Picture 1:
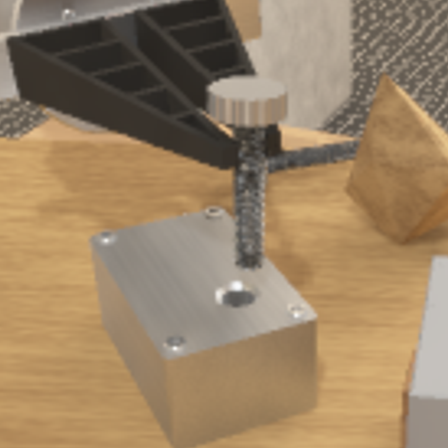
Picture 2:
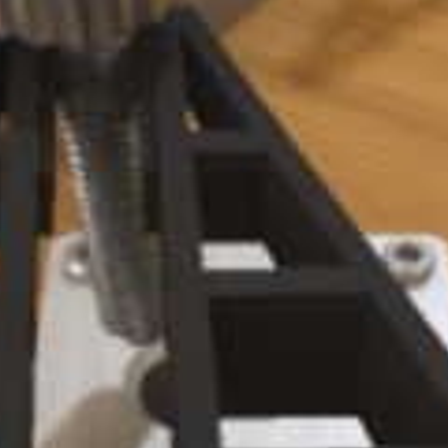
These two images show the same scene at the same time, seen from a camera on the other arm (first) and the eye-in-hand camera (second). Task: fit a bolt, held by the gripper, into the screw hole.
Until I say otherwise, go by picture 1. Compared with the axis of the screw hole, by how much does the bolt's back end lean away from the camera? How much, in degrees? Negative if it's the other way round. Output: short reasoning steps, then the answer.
If it were straight, the bolt would be seen about 59° from end-on
It's seen about 63° from end-on
Its back end leans 63 - 59 = 4° away from the camera, so its lower end points towards the camera
Answer: 4

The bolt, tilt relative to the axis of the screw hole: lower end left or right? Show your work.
Lower end at (249, 264)
50 mm back along its center line: (248, 117)
If it were straight, that would be at (241, 121)
The difference has a component of 7.4 px right
At about 3.33 px/mm, that's 7.4 / 3.33 = 2.2 mm
Its back end leans asin(2.2 / 50) = 3° that way, so its lower end points left
Answer: left

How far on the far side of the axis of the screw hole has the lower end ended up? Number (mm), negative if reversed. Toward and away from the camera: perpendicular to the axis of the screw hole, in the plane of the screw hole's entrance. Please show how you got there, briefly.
Picture 1: lower end at (249, 264), screw hole at (237, 294)
Picture 2: lower end at (142, 316), screw hole at (184, 380)
Let g be the gap along the axis, d the offset away from picture 1's camera, and s the offset to the right in picture 1
s ≈ 4.4 mm
In picture 1 it looks 9.5 mm out along the axis: 0.84 g + 0.54 d = 9.5
In picture 2 it looks 7.3 mm out along the axis: 0.67 g - 0.68 d + 0.31 s = 7.3
Solving: g = 10.4 mm, d = 1.5 mm
Answer: 1.5

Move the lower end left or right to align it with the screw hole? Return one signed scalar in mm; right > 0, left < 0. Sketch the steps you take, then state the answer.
Lower end at (249, 264), screw hole at (237, 294)
Gap along the axis ≈ 10.4 mm
Pushed straight in, it lands at (250, 291)
Its miss has a component of 13.2 px right
Scale that way ≈ 3.02 px/mm
Offset = 13.2 / 3.02 = 4.4 mm
Answer: -4.4
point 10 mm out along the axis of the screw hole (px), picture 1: (236, 268)
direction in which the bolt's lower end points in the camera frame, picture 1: [-0.05, 0.86, 0.51]
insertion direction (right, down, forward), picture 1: [-0.02, 0.82, 0.57]
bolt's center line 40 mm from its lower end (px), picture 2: (96, 54)
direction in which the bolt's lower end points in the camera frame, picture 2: [0.14, 0.85, 0.52]
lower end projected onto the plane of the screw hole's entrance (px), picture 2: (146, 379)
